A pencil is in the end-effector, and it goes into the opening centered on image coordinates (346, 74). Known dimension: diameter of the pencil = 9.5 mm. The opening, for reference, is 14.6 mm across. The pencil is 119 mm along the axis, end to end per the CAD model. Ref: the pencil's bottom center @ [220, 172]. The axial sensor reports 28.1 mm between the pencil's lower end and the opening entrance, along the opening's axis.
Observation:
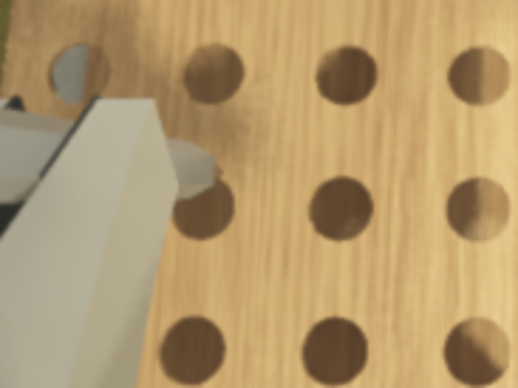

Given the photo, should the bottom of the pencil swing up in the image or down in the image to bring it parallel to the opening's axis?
down
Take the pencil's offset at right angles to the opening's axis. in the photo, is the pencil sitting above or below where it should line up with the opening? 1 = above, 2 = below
2
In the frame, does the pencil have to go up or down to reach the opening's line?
It has to go up in the frame.
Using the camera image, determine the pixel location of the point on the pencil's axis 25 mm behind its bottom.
[170, 168]
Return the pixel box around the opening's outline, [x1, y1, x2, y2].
[314, 44, 377, 105]
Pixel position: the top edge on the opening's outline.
[347, 43]
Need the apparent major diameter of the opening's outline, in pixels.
64
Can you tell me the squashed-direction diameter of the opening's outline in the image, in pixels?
61
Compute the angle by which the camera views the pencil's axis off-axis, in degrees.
18
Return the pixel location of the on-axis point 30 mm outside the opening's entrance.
[320, 35]
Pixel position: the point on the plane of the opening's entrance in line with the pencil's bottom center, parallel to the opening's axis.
[260, 189]
